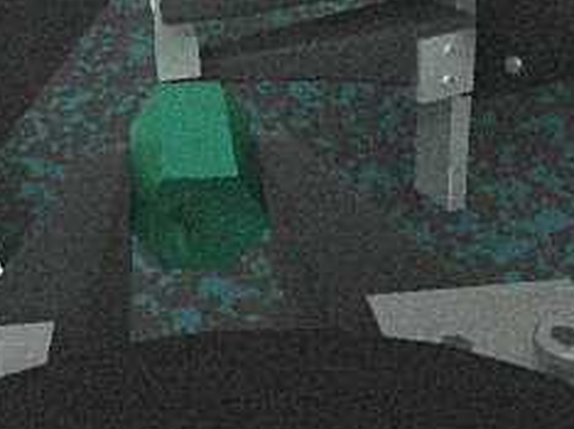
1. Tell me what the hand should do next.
Tilt the held hex adapter's back end 11° toward the viewer, pivoting on its leading end. Turn it 25° clockwise, as seen from its back end. Shift the held hex adapter 1.0 mm to the left and 2.4 mm toward the viewer. Then push it straight on.
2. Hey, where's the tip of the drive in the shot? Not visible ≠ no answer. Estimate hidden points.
[177, 58]
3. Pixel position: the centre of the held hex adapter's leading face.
[188, 124]
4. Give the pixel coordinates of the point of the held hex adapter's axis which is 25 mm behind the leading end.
[199, 220]
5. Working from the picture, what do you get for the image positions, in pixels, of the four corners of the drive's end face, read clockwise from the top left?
[153, 40], [197, 36], [201, 76], [158, 81]
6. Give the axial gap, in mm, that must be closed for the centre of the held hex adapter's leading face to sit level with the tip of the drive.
29.7 mm
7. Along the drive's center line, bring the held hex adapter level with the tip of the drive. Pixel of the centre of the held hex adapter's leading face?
[182, 68]
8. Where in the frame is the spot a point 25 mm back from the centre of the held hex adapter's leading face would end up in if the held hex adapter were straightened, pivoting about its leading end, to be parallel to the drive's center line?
[196, 195]
